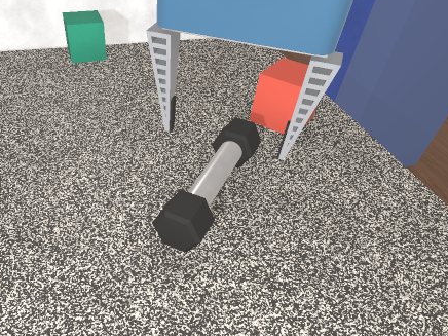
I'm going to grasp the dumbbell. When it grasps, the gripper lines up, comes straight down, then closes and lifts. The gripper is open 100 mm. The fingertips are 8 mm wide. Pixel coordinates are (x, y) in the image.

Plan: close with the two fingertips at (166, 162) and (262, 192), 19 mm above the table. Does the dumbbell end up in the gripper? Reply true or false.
true
